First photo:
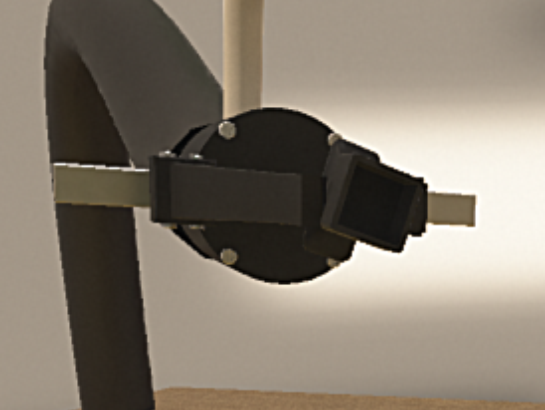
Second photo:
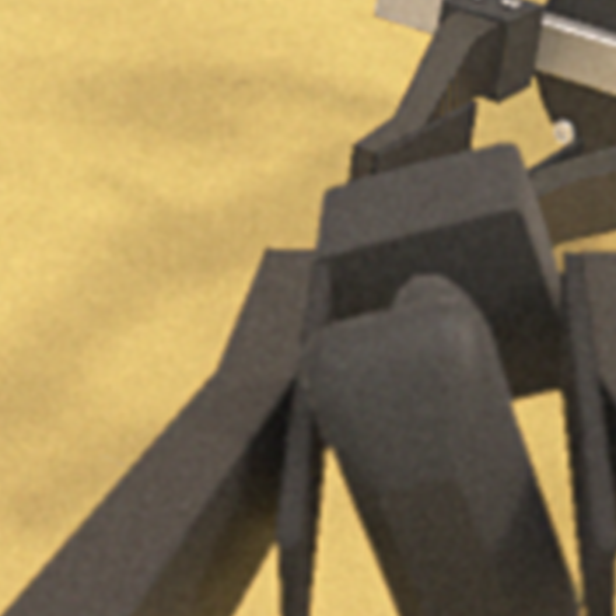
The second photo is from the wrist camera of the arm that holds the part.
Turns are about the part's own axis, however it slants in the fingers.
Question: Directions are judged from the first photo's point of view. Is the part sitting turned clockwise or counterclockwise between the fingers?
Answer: Clockwise

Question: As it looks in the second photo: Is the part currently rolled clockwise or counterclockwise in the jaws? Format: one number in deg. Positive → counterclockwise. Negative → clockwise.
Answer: 17

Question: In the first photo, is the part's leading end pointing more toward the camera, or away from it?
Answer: Toward
